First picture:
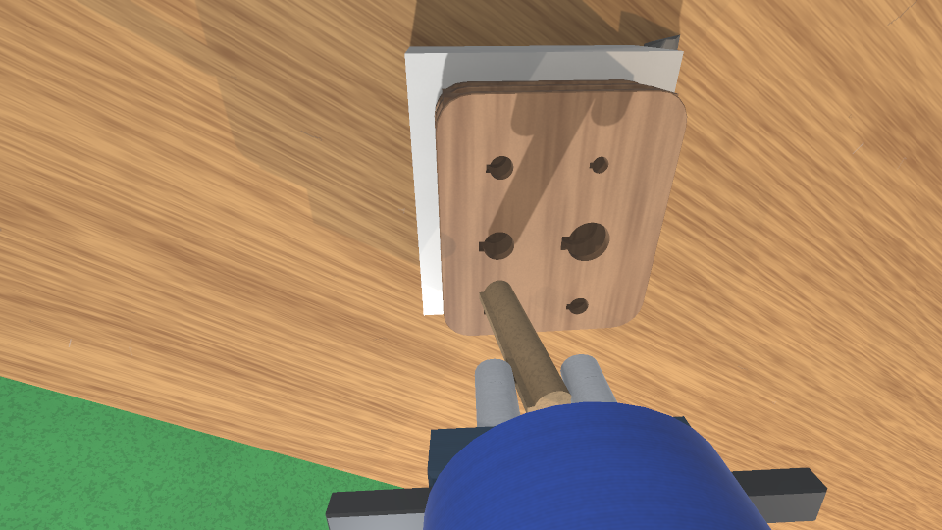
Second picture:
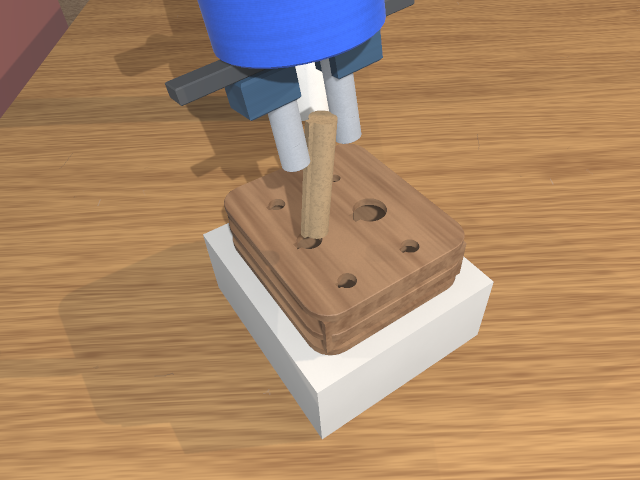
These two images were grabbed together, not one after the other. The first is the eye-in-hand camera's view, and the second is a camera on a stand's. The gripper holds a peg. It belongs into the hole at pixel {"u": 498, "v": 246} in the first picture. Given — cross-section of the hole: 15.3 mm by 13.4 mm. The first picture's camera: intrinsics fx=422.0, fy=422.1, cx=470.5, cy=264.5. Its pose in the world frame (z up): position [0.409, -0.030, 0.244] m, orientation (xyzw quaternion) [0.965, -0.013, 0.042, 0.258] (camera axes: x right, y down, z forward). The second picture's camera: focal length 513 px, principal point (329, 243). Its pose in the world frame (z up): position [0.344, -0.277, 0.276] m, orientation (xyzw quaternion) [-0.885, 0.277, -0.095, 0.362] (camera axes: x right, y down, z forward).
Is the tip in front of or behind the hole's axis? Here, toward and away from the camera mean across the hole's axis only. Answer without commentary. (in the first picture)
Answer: Behind

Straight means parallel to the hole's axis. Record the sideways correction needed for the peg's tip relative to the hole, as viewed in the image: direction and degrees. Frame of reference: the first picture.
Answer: Right, 6.9°

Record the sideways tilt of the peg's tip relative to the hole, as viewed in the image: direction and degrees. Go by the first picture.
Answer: Left, 6.9°
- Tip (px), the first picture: (497, 292)
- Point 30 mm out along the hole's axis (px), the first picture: (510, 283)
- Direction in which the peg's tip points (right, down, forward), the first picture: [-0.21, -0.48, 0.85]
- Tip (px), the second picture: (316, 230)
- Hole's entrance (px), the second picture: (309, 239)
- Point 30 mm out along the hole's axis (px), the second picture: (305, 195)
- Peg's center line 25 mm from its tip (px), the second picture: (318, 188)
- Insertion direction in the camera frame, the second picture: [0.03, 0.69, 0.72]
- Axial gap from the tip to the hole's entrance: 18 mm
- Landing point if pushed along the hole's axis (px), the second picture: (317, 255)
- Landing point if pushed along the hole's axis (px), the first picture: (492, 270)

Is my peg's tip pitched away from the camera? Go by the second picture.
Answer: No.

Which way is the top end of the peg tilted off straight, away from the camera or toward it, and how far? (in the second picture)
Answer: Away from the camera, 3.8 degrees
